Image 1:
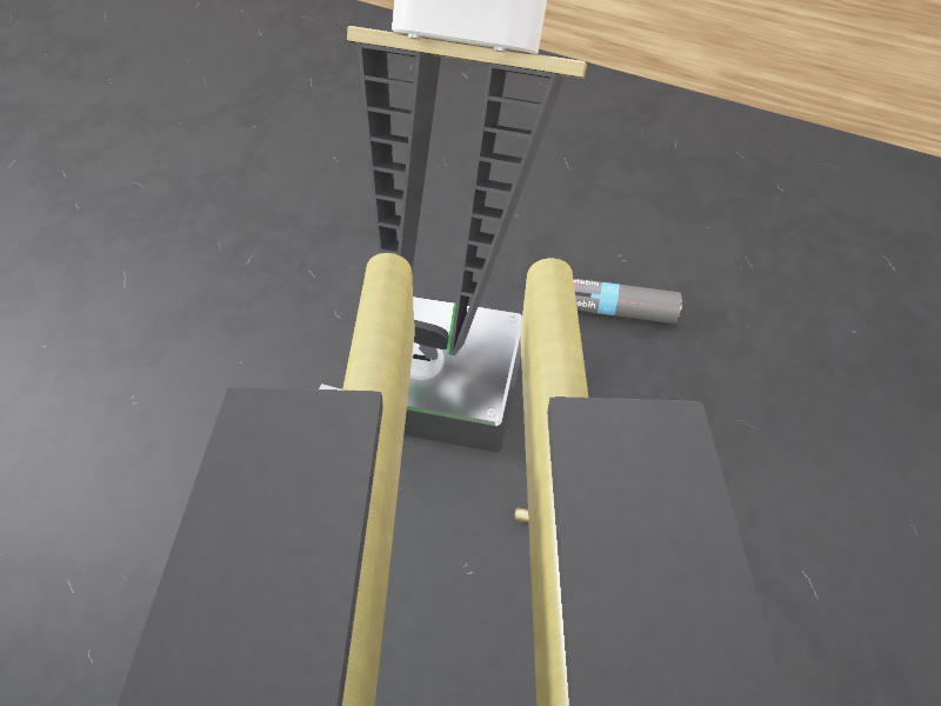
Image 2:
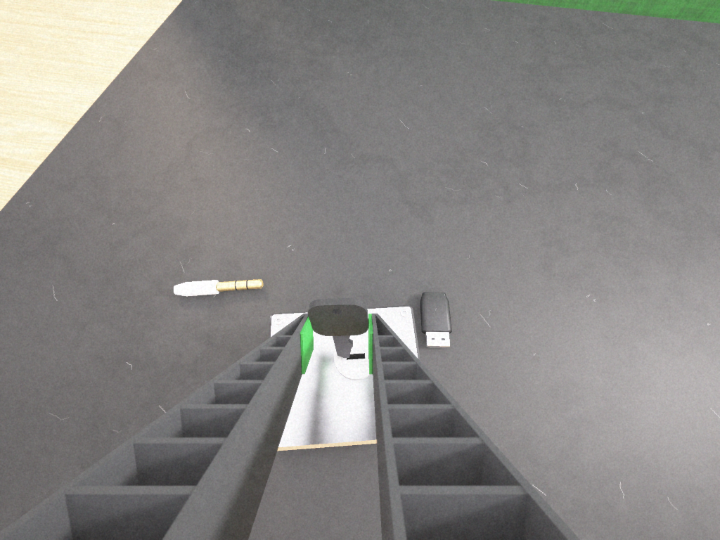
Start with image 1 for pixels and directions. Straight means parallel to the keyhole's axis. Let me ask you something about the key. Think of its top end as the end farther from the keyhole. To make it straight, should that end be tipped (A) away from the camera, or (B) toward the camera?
A
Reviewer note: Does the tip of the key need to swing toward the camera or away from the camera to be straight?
The tip needs to swing 13° toward the camera.
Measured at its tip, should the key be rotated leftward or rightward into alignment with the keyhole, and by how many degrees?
Leftward, 3°
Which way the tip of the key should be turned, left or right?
It should be turned to the left.
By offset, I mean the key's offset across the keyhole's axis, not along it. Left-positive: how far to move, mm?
4.1 mm
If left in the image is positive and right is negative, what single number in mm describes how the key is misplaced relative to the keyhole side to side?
-4.1 mm
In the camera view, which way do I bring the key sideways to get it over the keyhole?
To the left
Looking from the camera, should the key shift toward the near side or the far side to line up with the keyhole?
Far side
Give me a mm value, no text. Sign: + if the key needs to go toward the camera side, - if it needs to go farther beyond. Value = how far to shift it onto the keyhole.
-1.9
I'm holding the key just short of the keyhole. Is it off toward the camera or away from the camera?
It's off toward the camera.
